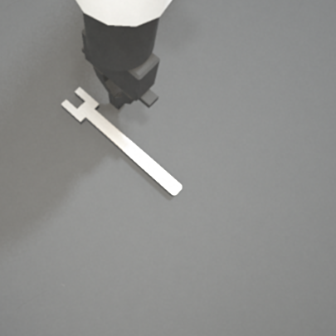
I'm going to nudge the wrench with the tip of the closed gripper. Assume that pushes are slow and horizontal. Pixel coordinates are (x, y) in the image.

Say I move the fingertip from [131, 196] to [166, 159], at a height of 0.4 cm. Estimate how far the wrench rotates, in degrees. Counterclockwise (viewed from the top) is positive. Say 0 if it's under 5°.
20
